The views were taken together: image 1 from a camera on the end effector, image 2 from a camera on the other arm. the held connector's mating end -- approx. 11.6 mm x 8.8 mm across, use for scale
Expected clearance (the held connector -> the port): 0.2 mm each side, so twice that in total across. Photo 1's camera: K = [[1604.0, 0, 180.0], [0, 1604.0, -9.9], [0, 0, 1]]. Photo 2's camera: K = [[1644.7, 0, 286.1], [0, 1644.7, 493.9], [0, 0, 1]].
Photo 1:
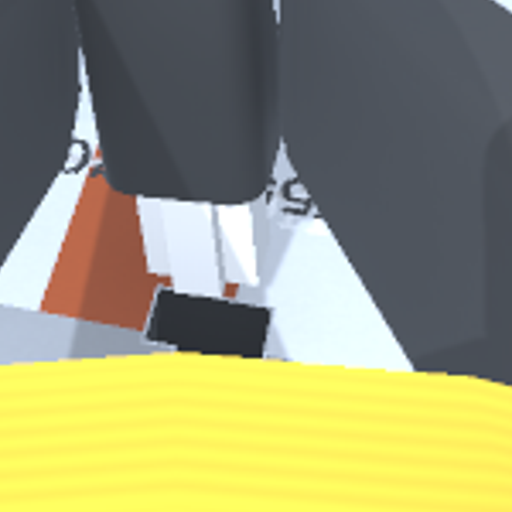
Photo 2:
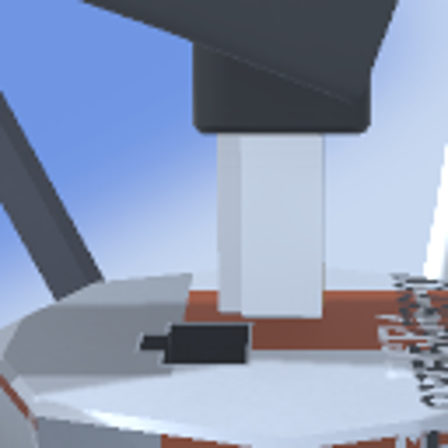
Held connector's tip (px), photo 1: (210, 257)
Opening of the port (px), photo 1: (209, 324)
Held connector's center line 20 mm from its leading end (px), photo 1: (191, 115)
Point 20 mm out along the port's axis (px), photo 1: (220, 188)
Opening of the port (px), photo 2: (207, 343)
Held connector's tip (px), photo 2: (284, 310)
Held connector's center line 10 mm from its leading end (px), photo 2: (284, 192)
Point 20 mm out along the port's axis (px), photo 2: (202, 107)
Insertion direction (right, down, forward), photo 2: [0.00, 0.93, 0.37]
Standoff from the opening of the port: 2.6 mm
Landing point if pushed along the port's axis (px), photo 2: (284, 339)
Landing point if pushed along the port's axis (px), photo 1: (209, 273)

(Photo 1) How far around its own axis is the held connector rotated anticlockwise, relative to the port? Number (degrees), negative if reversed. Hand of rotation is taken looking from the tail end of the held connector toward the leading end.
-2

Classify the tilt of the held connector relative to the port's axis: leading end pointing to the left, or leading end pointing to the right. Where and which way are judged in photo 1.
Right

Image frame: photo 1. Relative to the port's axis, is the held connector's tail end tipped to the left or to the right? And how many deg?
8 deg left

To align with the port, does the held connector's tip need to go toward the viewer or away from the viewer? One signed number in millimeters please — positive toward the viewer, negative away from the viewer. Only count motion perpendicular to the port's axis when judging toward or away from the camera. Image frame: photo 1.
6.8

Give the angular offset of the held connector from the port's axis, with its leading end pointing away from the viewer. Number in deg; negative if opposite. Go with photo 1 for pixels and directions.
-1
